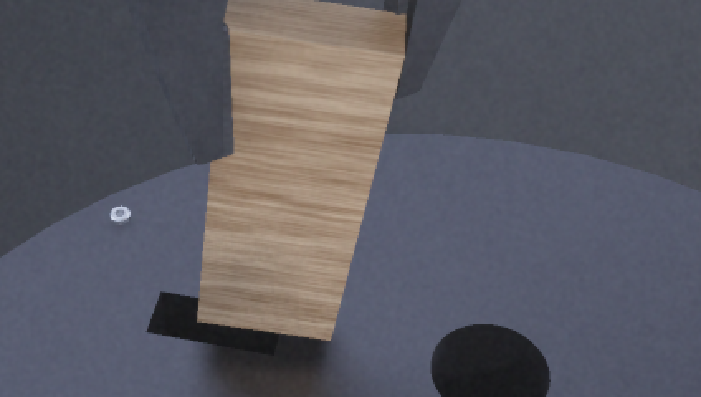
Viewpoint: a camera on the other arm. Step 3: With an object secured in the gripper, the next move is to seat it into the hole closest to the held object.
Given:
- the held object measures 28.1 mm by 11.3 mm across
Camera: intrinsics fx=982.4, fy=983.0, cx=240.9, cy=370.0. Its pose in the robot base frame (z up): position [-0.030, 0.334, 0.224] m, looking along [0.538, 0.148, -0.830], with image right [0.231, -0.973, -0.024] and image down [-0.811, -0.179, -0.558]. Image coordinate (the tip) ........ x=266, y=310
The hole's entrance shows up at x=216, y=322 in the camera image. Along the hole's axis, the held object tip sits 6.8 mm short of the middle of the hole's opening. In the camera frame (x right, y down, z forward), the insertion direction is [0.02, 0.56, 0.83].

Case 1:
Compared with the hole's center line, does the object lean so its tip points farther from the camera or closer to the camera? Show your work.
Tip at x=266, y=310
50 mm back along its center line: x=298, y=122
If it were straight, that would be at x=265, y=131
The difference has a component of 9.3 px farther from the camera
At about 4.07 px/mm, that's 9.3 / 4.07 = 2.3 mm
Its rear end leans asin(2.3 / 50) = 3° that way, so its tip points closer to the camera
Final answer: closer
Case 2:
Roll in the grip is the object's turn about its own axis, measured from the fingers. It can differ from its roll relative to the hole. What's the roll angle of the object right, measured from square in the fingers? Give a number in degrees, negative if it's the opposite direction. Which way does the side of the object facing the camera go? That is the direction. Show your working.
Across its tip, its midline runs from x=200, y=301 to x=332, y=320
Square in the fingers, that would run from x=205, y=328 to x=325, y=293
So it's rolled about 31° left
Final answer: -31
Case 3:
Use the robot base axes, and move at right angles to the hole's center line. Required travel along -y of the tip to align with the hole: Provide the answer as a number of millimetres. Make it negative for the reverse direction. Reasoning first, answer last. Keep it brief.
Move right ≈ -11.0 mm, along [0.26, -0.97, 0.00]
Move farther from the camera ≈ 2.4 mm, along [0.97, 0.26, 0.00]
y: -11.0 × -0.97 + 2.4 × 0.26 = 11.3 mm
Final answer: -11.3
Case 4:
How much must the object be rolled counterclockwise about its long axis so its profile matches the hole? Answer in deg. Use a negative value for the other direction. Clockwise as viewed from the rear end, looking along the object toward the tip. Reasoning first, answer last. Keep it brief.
Across its tip, its midline runs from x=200, y=301 to x=332, y=320
Matched to the hole, that would run from x=202, y=295 to x=331, y=326
So it's rolled about 7° counterclockwise
Final answer: -7
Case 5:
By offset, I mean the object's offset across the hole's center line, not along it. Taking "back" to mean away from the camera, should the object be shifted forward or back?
back
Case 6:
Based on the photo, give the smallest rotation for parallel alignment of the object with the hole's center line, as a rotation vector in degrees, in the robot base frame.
[-6, -4, 0]
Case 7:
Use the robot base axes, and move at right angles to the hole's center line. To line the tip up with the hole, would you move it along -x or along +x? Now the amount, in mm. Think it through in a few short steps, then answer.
Move right ≈ -11.0 mm, along [0.26, -0.97, 0.00]
Move farther from the camera ≈ 2.4 mm, along [0.97, 0.26, 0.00]
x: -11.0 × 0.26 + 2.4 × 0.97 = -0.5 mm
Final answer: 0.5 mm -x
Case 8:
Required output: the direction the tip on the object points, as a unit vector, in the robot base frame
[-0.07, 0.10, -0.99]
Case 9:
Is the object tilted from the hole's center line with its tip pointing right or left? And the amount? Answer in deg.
7 degrees left
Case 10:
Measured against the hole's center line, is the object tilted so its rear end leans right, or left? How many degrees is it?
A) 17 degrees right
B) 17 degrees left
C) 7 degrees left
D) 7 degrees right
D
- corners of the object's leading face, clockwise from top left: x=204, y=281, x=333, y=300, x=330, y=341, x=197, y=321
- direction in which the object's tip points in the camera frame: [-0.09, 0.60, 0.80]
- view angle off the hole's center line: 37 degrees
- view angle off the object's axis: 41 degrees
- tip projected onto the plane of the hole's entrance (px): x=266, y=329
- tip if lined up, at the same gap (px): x=214, y=303
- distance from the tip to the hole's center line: 11.2 mm
